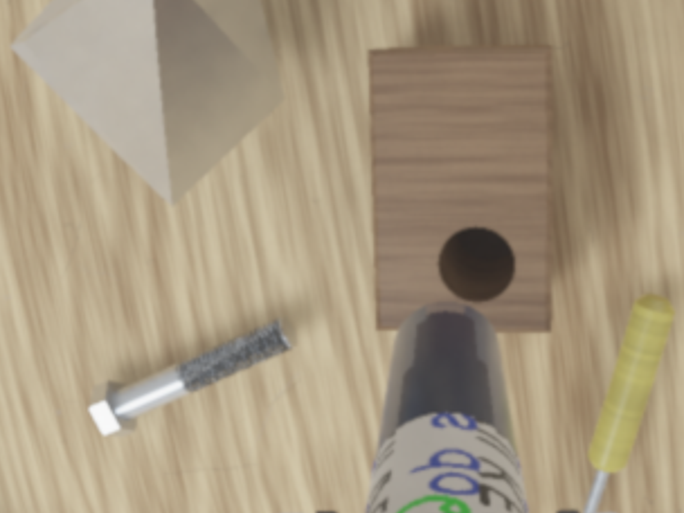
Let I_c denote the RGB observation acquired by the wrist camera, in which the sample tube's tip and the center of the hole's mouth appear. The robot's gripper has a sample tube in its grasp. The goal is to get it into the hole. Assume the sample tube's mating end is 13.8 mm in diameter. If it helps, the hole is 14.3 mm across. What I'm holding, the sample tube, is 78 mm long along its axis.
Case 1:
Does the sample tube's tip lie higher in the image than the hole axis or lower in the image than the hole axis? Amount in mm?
Higher, 1.6 mm

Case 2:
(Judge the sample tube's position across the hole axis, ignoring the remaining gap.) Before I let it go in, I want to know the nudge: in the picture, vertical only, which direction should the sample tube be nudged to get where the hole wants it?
Down

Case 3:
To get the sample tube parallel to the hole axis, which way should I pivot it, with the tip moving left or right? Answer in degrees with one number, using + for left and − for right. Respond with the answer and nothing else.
-6

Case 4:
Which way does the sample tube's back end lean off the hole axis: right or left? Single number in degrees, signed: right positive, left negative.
+6
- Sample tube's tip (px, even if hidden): (446, 350)
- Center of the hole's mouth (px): (476, 264)
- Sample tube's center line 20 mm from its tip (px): (446, 407)
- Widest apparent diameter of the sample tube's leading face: 96 px
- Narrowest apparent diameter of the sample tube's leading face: 90 px
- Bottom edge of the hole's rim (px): (476, 302)
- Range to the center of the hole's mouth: 18.0 cm
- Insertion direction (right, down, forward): [0.10, -0.19, 0.98]
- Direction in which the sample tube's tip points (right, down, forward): [0.00, -0.19, 0.98]
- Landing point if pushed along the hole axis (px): (477, 256)
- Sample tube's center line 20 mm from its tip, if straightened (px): (427, 407)
